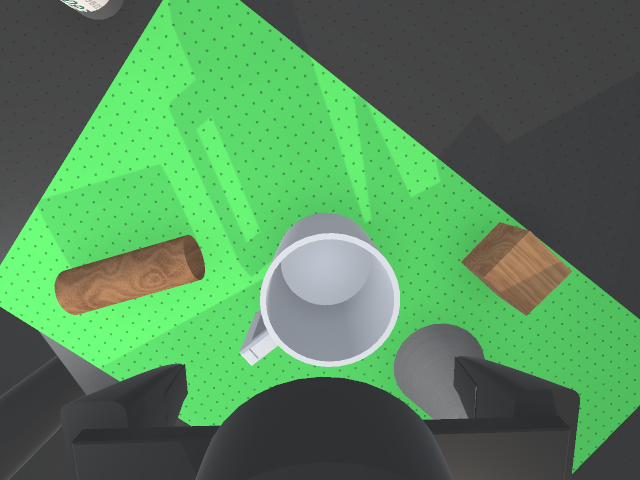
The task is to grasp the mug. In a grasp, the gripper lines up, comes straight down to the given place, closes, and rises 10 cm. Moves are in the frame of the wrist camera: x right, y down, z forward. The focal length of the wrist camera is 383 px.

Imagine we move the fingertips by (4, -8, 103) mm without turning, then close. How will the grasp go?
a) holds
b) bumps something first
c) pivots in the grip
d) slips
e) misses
a
